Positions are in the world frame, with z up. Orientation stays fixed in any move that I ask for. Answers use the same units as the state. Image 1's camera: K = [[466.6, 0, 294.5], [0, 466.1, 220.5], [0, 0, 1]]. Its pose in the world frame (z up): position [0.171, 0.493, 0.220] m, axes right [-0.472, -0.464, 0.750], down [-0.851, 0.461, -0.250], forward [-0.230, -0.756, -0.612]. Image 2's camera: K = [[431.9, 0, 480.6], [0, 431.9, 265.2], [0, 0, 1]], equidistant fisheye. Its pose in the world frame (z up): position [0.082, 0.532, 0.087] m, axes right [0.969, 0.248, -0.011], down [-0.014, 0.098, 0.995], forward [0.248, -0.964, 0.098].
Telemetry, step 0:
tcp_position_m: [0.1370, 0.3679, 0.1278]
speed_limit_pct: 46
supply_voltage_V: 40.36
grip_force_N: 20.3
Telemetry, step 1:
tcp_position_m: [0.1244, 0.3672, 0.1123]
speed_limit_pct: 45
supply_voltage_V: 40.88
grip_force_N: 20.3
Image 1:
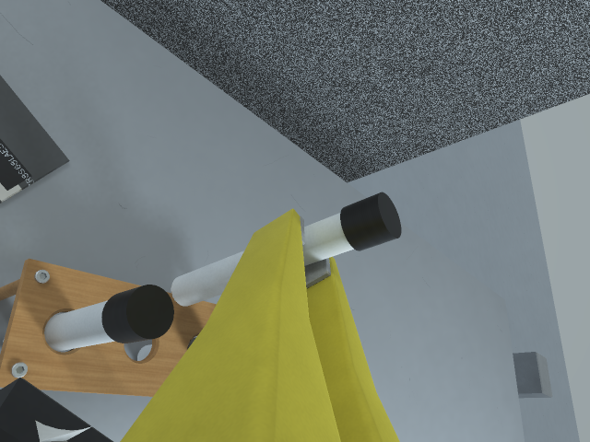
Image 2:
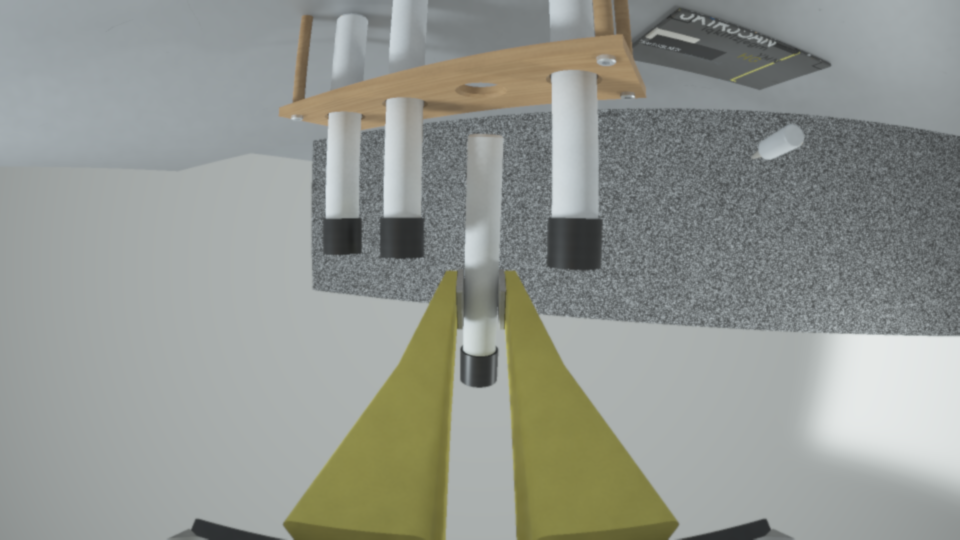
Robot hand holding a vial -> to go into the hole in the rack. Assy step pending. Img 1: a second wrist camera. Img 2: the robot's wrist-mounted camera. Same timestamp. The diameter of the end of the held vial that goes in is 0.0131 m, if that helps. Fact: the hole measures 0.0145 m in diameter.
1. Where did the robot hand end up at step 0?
[0.1370, 0.3679, 0.1278]
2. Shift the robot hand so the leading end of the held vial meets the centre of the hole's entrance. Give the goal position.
[0.1168, 0.3896, 0.1023]
